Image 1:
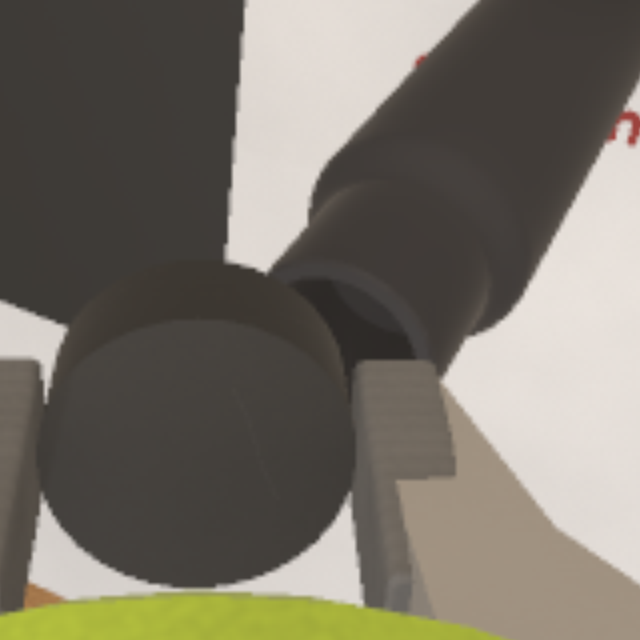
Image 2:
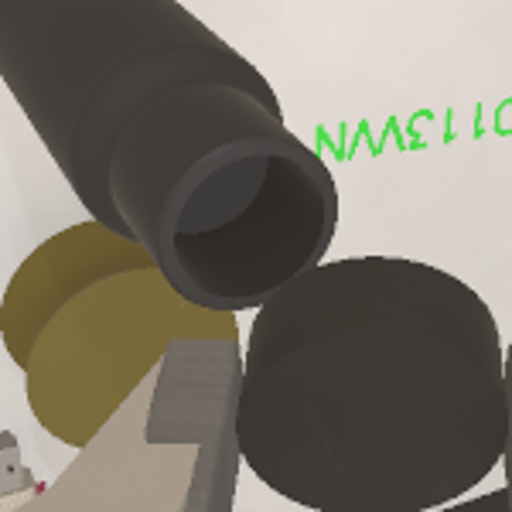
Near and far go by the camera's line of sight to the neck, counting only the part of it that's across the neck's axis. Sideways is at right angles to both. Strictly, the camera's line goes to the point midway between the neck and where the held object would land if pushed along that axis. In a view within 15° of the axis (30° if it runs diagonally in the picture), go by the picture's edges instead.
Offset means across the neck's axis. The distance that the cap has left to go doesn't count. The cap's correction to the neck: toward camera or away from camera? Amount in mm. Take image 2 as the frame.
Toward camera, 9.7 mm.
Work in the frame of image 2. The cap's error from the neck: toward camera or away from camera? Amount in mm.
Away from camera, 9.7 mm.
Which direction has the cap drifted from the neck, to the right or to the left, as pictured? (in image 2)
It has drifted to the right.
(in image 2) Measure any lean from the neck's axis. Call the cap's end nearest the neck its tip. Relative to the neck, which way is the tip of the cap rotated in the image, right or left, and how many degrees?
Right, 29 degrees
